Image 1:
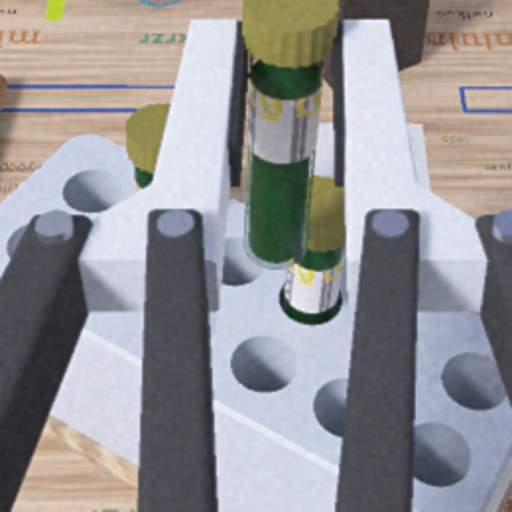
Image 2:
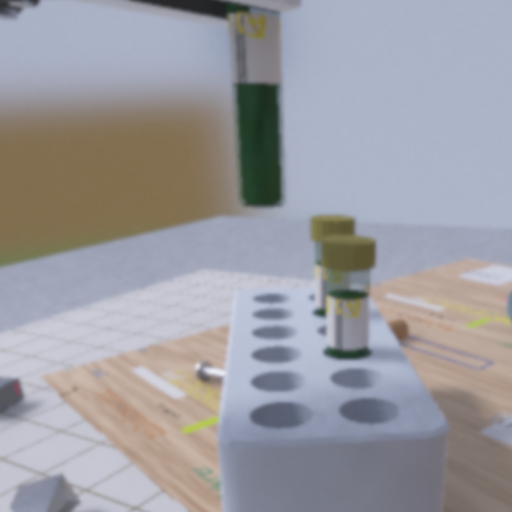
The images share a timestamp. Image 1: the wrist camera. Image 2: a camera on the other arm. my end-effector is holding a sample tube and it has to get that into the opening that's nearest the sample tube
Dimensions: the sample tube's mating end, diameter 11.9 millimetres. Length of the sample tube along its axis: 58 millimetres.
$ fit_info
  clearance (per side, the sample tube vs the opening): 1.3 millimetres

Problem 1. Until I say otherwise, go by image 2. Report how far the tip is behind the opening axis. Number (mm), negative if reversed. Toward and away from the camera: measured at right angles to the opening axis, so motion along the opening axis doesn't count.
-2

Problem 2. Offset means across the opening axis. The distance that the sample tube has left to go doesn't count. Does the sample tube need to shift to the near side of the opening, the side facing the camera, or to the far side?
far

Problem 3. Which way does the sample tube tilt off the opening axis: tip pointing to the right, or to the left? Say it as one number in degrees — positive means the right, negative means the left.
0.3

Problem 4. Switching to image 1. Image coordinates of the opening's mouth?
[264, 363]

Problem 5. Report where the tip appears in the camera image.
[275, 247]

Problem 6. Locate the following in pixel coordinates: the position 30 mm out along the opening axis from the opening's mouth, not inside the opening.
[271, 273]

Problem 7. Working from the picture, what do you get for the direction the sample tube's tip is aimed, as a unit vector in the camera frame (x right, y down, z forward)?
[-0.07, 0.75, 0.66]

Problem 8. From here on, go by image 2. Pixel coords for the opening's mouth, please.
[277, 354]

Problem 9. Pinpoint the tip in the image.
[262, 204]

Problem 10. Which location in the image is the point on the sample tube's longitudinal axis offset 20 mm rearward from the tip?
[258, 121]

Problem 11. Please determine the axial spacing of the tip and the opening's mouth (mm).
41

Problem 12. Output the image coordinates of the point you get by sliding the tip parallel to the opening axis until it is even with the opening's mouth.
[268, 356]

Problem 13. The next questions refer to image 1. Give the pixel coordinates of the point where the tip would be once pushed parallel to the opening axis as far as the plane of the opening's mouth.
[264, 375]

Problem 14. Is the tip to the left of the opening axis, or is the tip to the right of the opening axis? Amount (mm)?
0 mm
